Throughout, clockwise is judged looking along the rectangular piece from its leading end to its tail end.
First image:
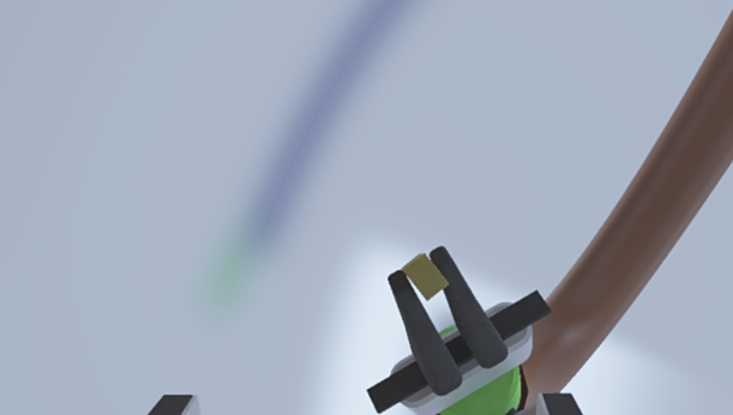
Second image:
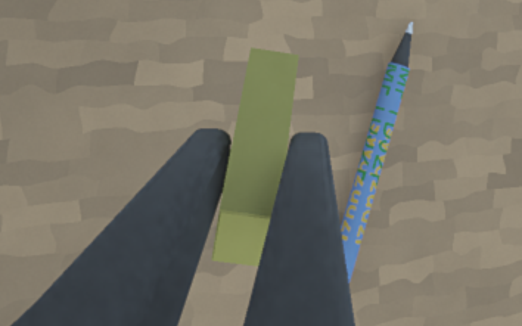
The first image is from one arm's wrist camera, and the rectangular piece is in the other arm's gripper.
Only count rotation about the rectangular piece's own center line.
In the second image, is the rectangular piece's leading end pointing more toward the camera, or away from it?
Away
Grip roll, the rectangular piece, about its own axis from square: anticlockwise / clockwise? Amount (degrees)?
9 degrees anticlockwise
